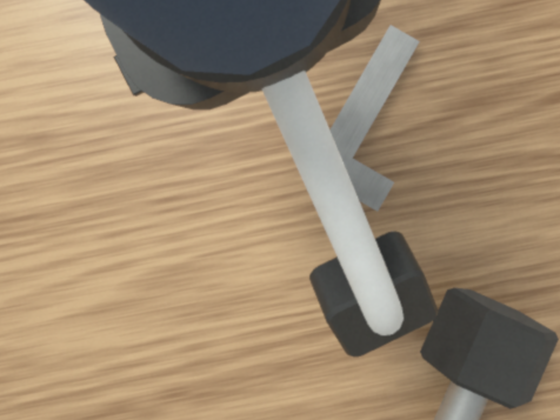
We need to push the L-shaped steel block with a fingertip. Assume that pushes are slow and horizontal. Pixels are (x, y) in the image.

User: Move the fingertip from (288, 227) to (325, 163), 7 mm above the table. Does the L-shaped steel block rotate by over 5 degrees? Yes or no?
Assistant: No
